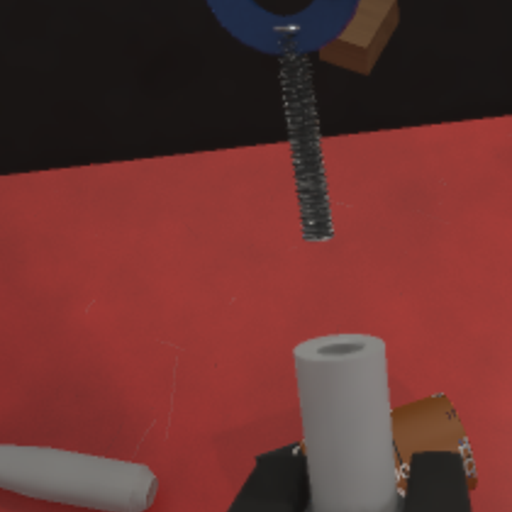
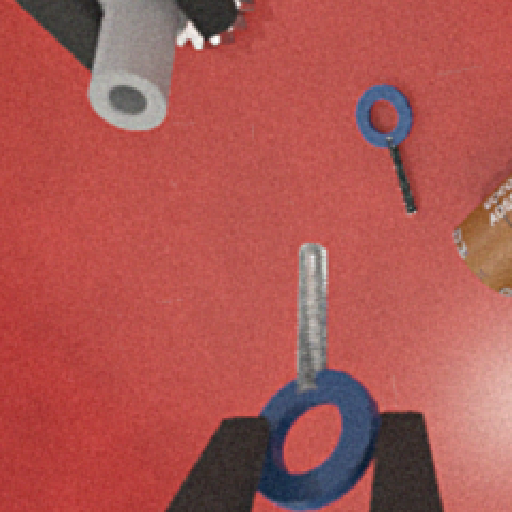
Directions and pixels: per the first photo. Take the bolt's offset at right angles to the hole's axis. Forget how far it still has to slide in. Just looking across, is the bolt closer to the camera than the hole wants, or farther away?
farther away
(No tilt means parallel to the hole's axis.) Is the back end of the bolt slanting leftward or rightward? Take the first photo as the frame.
It slants leftward.
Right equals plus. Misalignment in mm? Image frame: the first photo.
-1 mm
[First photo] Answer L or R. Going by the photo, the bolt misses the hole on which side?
L
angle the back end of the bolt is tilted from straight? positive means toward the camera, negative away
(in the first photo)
+2°
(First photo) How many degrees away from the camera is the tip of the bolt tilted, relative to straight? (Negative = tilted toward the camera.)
2°
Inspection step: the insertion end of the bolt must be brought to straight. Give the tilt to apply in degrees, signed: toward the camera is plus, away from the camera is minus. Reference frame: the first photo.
2°
